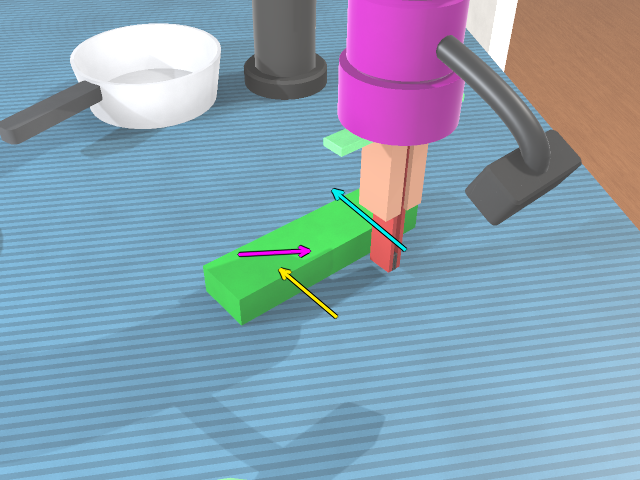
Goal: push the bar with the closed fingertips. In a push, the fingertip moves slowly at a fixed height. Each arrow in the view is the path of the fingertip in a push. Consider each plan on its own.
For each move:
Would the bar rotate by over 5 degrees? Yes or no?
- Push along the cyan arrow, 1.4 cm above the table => Yes
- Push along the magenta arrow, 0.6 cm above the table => Yes
